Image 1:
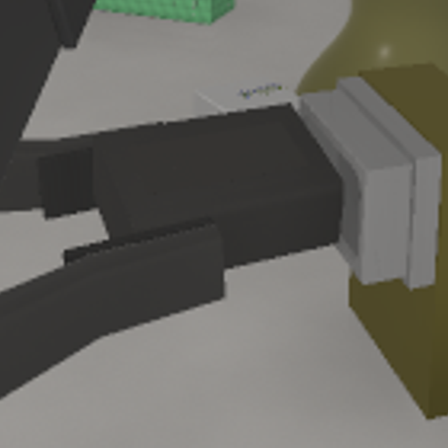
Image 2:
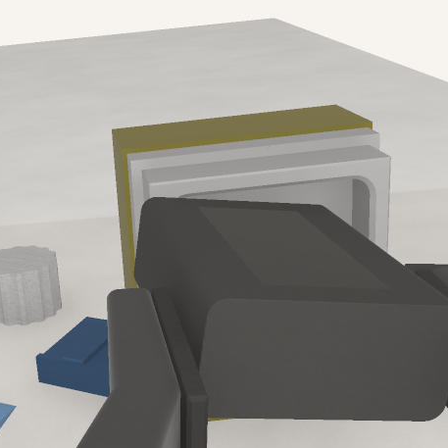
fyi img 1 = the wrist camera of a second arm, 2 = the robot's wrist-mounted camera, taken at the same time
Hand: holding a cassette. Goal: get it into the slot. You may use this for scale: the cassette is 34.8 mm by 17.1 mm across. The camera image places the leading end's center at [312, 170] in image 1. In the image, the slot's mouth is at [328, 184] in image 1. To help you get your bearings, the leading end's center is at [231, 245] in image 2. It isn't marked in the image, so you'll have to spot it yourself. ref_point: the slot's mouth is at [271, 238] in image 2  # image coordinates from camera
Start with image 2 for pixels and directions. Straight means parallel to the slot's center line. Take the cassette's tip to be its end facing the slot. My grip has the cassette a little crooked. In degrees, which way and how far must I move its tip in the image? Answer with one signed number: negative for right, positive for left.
-3°
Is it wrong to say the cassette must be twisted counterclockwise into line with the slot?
No
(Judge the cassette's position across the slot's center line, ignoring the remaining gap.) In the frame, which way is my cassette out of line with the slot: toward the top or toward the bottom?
bottom
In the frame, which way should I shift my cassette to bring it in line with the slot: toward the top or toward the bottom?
top
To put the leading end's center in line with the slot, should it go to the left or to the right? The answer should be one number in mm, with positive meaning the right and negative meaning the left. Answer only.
7.6
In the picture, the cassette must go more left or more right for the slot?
More right
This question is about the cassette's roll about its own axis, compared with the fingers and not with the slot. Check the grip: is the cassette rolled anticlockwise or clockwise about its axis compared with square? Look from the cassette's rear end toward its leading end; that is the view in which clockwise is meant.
clockwise
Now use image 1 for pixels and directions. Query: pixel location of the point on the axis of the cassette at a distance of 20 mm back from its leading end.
[225, 187]
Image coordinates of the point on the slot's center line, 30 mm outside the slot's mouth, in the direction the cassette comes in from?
[190, 206]
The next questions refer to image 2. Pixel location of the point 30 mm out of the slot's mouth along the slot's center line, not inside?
[330, 305]
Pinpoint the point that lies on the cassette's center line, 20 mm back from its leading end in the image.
[268, 289]
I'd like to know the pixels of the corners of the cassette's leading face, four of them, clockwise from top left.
[142, 196], [331, 205], [314, 292], [132, 285]
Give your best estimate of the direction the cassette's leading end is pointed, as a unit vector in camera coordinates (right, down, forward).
[-0.09, -0.33, 0.94]
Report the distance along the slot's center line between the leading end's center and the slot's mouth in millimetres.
1.1 mm
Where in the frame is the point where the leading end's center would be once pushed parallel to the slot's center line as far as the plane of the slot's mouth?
[229, 243]
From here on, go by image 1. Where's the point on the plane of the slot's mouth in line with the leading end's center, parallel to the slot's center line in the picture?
[317, 170]
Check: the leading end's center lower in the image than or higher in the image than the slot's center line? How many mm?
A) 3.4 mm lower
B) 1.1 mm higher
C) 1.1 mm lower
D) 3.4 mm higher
D
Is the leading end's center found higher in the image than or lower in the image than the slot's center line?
higher
